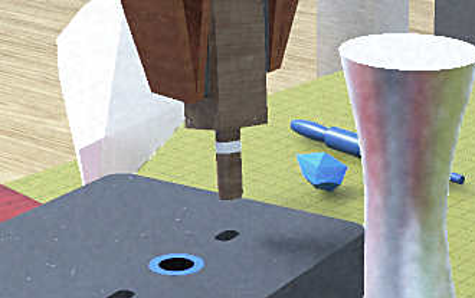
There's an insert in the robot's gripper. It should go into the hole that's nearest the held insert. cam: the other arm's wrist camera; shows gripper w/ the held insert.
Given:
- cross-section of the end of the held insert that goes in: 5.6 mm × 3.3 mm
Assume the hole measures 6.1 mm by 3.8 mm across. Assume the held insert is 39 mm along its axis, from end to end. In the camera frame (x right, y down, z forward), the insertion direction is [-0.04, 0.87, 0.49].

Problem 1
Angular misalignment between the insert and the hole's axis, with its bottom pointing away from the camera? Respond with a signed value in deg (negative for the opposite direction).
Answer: -11
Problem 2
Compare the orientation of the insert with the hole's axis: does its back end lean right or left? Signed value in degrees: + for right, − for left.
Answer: -1
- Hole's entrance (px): [227, 235]
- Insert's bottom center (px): [230, 198]
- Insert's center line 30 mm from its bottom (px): [223, 44]
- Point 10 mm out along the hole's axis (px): [225, 189]
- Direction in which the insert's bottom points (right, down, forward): [0.00, 0.95, 0.32]
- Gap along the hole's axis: 8 mm
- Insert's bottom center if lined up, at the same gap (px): [225, 197]
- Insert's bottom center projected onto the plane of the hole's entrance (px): [232, 236]
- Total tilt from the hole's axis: 11°
